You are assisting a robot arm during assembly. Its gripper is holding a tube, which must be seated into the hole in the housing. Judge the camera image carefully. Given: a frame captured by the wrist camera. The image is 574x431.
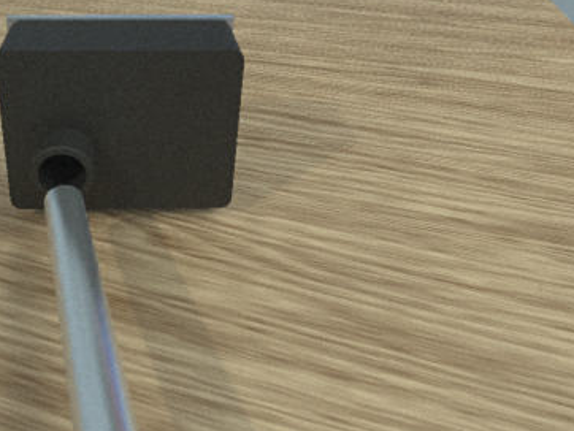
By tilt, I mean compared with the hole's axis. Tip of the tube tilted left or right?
Left
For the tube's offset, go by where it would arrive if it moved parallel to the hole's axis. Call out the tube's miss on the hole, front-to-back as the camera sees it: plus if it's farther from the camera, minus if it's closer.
+5.9 mm
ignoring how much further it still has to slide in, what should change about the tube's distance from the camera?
make it closer
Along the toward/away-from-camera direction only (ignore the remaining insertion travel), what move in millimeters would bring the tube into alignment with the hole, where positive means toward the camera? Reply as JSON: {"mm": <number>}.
{"mm": 5.9}
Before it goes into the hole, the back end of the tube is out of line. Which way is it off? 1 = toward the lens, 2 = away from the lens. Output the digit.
1
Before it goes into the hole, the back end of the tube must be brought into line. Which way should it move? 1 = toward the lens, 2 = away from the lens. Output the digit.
2
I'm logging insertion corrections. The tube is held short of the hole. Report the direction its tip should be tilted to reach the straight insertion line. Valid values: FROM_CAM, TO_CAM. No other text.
TO_CAM
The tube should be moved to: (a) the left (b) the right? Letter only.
a
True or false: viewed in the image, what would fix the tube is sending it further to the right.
False
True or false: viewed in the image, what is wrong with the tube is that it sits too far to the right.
True
